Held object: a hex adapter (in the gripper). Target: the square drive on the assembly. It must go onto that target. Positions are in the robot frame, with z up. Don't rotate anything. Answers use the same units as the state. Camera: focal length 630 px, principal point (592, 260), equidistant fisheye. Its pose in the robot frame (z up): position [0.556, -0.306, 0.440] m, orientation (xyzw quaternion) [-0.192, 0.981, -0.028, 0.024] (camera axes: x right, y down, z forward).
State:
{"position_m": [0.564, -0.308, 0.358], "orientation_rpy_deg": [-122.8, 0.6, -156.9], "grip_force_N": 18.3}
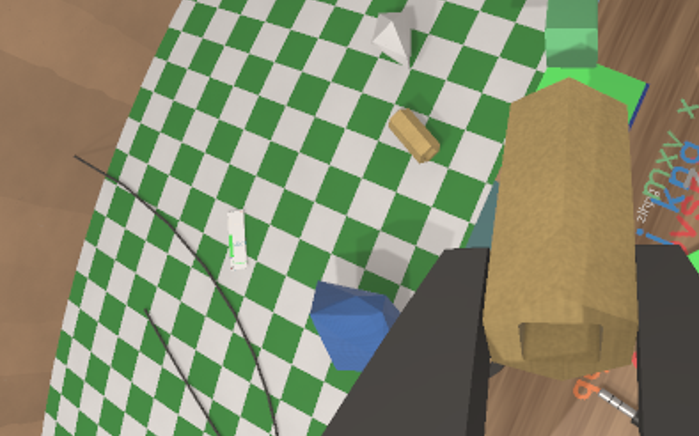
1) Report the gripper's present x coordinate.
0.564 m
